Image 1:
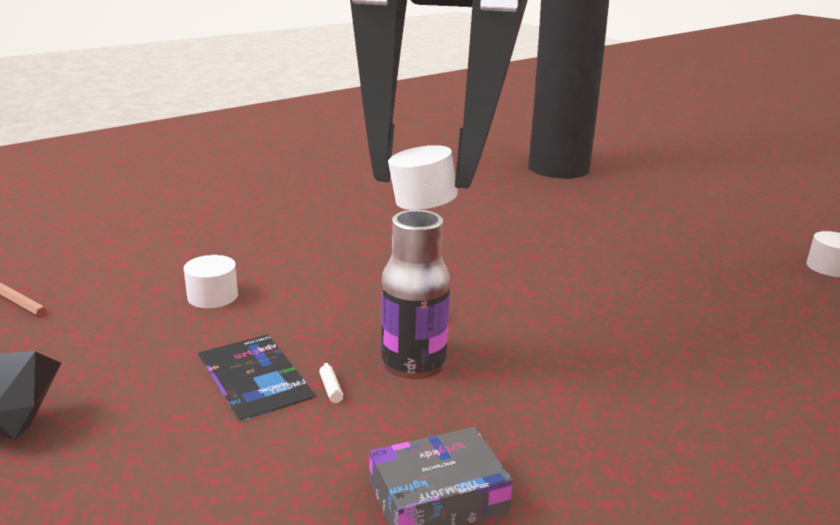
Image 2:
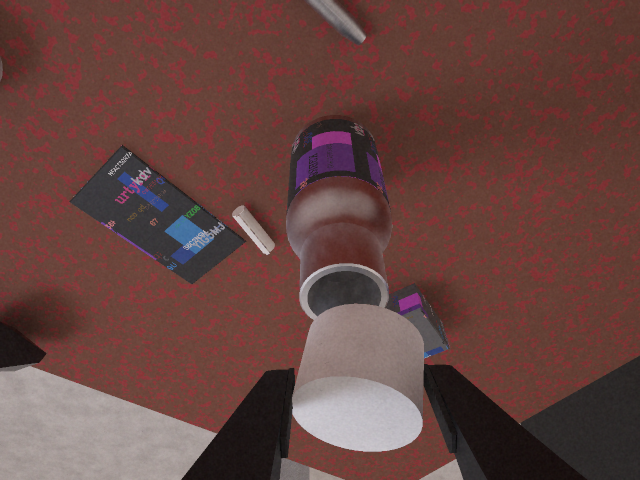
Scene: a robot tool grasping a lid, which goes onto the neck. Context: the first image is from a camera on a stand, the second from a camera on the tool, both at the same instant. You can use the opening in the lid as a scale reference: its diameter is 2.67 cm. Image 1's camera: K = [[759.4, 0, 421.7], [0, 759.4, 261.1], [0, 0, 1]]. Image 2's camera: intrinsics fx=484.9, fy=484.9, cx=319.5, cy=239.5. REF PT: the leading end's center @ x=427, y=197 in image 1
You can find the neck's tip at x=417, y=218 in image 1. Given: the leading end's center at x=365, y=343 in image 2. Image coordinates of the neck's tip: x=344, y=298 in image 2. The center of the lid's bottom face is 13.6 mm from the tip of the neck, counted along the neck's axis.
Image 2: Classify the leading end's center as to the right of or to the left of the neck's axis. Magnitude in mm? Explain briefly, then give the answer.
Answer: Leading end at x=365, y=343, neck at x=344, y=298
Gap along the axis ≈ 13.6 mm
Pushed straight on, it lands at x=361, y=307
Its miss has a component of 16.2 px to the right
Scale that way ≈ 3.41 px/mm
Offset = 16.2 / 3.41 = 4.8 mm
Answer: right, 4.8 mm

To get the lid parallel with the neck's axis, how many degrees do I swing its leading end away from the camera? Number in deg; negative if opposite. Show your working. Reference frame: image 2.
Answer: If it were straight, the lid would be seen about 50° from end-on
It's seen about 51° from end-on
Its rear end leans 51 - 50 = 1° further from the camera, so its leading end points nearer to the camera
Answer: 1

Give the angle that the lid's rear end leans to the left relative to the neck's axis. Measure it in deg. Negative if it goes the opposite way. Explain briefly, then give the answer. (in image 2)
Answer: Leading end at x=365, y=343
20 mm back along its center line: x=356, y=408
If it were straight, that would be at x=372, y=408
The difference has a component of 15.9 px to the left
At about 4.13 px/mm, that's 15.9 / 4.13 = 3.8 mm
Its rear end leans asin(3.8 / 20) = 11° that way, so its leading end points to the right
Answer: 11

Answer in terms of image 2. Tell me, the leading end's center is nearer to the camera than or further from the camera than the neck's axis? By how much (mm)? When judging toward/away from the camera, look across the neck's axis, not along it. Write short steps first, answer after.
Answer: Image 2: leading end at x=365, y=343, neck at x=344, y=298
Image 1: leading end at x=427, y=197, neck at x=417, y=218
Let g be the gap along the axis, d the offset away from image 2's camera, and s the offset to the right in image 2
s ≈ 4.8 mm
In image 2 it looks 12.5 mm out along the axis: 0.71 g + 0.71 d - 0.02 s = 12.5
In image 1 it looks 10.8 mm out along the axis: 0.92 g - 0.38 d - 0.03 s = 10.8
Solving: g = 13.6 mm, d = 4.1 mm
Answer: further, 4.1 mm
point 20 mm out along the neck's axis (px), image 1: x=418, y=182
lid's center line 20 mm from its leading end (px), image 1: x=420, y=160
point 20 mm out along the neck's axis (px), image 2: x=348, y=353
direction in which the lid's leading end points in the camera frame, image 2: [0.18, -0.62, 0.76]
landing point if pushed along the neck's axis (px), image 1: x=426, y=222
